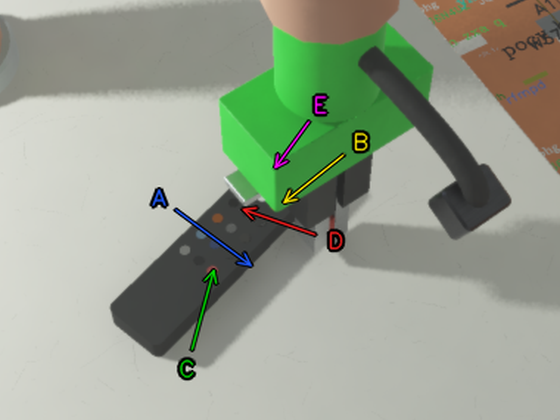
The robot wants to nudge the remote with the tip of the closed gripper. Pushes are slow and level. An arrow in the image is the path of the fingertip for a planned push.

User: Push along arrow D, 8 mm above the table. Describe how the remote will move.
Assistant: It slides, and turns counterclockwise by about 25° (seen from above).

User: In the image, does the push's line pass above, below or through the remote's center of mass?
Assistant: Above it

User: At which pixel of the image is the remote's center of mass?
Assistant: [219, 247]

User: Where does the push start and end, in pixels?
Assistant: From [315, 234] to [243, 209]
